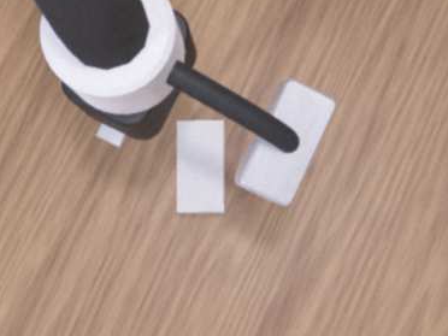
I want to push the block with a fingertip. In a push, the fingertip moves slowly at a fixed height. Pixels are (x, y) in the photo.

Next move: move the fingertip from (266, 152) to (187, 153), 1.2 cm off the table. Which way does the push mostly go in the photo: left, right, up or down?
left

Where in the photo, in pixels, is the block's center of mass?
(201, 167)

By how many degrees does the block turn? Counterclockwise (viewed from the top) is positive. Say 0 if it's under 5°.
39
